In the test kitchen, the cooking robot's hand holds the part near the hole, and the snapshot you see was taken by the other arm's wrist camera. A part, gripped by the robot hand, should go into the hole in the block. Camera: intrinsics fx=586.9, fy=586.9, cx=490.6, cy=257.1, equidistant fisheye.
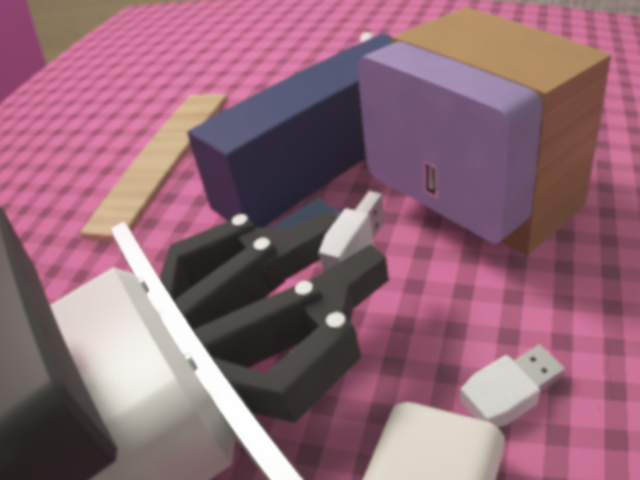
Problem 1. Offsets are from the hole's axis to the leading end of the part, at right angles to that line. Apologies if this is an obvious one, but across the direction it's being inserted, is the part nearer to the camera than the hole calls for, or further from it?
nearer

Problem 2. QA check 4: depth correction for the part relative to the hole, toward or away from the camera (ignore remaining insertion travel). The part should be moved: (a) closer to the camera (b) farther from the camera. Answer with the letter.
b

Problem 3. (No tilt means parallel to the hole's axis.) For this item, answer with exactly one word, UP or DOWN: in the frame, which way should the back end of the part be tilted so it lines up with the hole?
UP

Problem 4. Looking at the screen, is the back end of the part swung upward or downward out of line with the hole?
downward

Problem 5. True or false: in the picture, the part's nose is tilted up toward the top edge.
True

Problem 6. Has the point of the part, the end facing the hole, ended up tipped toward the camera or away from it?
Away from it

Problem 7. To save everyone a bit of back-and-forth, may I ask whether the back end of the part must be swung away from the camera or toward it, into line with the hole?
Away

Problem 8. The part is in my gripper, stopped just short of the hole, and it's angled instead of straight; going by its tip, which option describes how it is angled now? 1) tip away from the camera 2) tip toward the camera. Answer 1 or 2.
1

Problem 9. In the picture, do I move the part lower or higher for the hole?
Move it lower in the picture.

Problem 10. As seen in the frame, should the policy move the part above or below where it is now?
Below

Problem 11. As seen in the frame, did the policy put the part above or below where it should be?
Above
